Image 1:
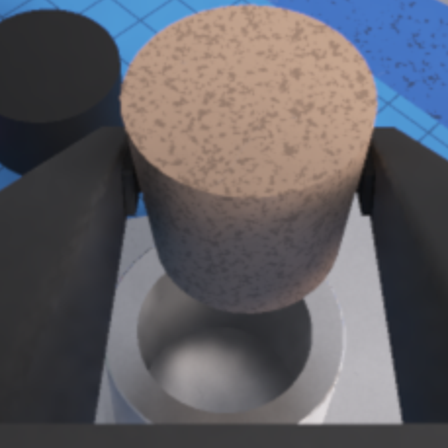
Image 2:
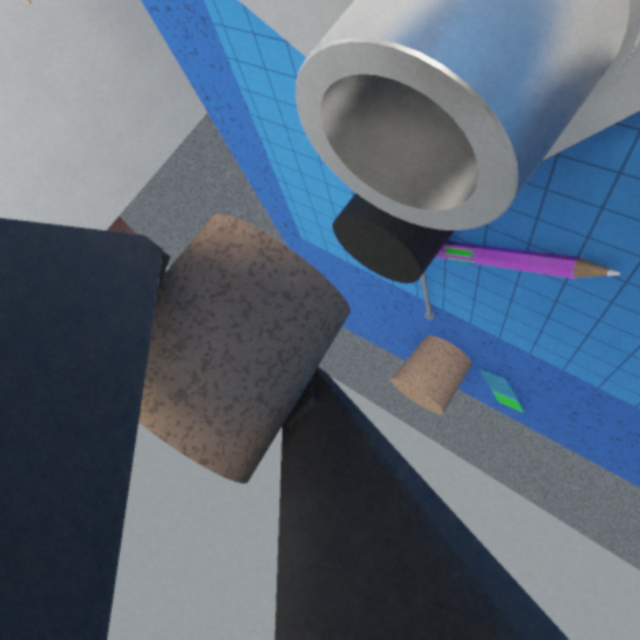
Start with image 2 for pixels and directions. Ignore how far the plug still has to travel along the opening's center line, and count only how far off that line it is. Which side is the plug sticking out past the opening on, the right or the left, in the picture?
left
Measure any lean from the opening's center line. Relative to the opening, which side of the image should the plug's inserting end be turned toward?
Right
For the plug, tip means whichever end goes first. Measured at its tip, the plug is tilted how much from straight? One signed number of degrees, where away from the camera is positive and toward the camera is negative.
-3°
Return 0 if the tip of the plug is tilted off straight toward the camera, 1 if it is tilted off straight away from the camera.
0
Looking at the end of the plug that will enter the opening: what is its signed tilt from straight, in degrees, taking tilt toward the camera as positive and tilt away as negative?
3°
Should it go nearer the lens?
Yes
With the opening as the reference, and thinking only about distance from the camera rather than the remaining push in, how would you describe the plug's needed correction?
Closer to the camera
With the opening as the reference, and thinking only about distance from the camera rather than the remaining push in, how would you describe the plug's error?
Further from the camera than the target
